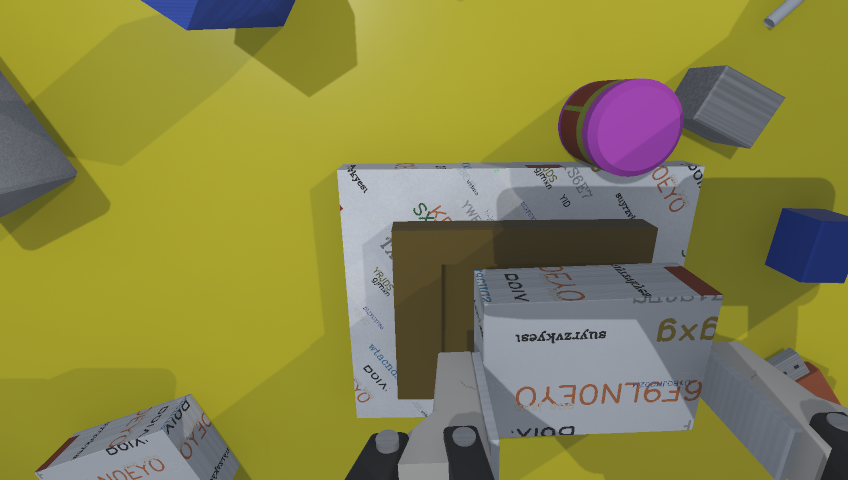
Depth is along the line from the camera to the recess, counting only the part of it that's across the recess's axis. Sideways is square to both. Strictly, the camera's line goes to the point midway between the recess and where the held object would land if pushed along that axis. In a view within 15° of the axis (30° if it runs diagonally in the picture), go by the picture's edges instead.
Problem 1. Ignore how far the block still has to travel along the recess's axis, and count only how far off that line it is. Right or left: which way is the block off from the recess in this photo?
It's off to the right.
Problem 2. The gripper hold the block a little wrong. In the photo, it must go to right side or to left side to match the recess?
Left side
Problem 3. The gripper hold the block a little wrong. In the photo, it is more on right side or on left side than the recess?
Right side
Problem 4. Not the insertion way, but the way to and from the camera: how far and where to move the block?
2.8 mm farther from the camera
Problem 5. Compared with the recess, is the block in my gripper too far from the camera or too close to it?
It's too close to the camera.
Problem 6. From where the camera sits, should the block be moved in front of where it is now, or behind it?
behind
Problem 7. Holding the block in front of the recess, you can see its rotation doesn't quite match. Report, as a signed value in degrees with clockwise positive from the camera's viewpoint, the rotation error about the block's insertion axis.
-2 degrees
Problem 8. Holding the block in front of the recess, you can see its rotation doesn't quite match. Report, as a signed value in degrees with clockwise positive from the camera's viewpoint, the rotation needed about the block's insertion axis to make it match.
+2 degrees
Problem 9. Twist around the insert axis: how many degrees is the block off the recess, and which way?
2°, counterclockwise
